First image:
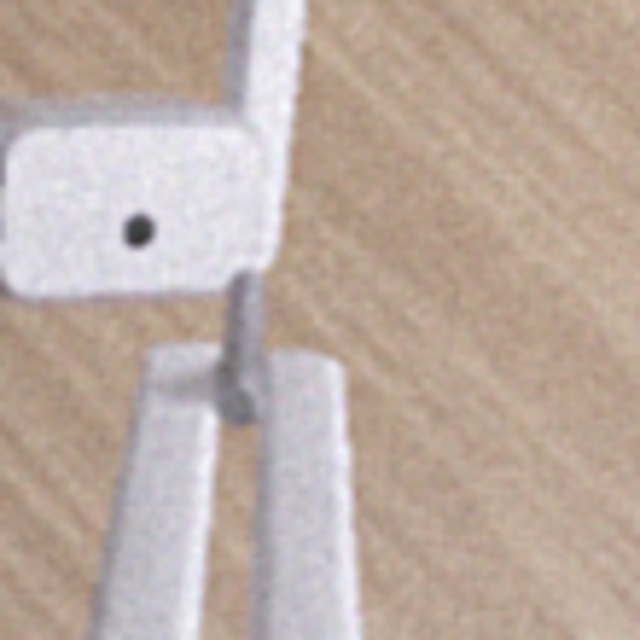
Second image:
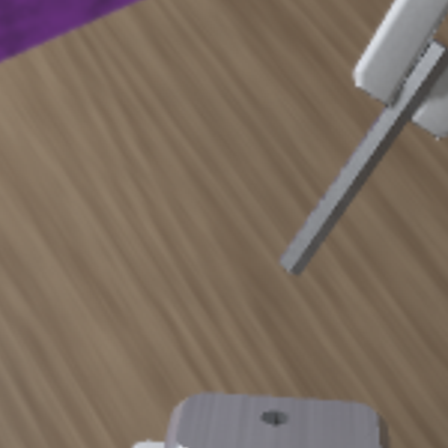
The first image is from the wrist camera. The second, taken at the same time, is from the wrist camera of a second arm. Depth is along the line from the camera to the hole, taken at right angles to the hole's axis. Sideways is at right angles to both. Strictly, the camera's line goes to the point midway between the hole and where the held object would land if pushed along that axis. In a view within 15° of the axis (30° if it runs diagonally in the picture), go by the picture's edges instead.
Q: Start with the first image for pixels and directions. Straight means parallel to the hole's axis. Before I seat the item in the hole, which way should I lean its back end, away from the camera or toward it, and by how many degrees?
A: Away from the camera, by 27 degrees.
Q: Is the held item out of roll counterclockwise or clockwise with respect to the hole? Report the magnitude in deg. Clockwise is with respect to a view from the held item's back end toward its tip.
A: Hard to tell from this view: probably between 15 degrees clockwise and 21 degrees counterclockwise. A closer look or another angle would help.
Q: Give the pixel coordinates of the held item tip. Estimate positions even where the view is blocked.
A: (246, 286)
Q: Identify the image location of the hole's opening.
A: (139, 231)
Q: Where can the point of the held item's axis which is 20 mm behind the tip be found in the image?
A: (242, 338)
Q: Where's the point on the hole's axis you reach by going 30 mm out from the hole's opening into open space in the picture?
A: (271, 285)
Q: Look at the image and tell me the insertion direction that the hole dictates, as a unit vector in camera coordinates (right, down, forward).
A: [-0.44, -0.04, 0.90]
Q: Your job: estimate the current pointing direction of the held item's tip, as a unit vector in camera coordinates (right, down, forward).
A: [0.07, -0.06, 1.00]
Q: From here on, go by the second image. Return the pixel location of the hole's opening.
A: (275, 417)
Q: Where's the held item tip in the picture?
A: (288, 268)
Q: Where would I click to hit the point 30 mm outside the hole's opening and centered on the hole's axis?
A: (283, 248)
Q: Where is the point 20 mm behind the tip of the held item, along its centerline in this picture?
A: (361, 164)
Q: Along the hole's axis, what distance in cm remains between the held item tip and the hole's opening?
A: 2.6 cm
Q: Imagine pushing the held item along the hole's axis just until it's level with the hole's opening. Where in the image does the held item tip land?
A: (280, 415)
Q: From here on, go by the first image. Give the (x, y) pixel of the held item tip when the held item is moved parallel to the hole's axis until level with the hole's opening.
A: (131, 238)
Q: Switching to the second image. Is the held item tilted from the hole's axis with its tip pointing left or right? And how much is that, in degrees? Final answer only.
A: 30 degrees left
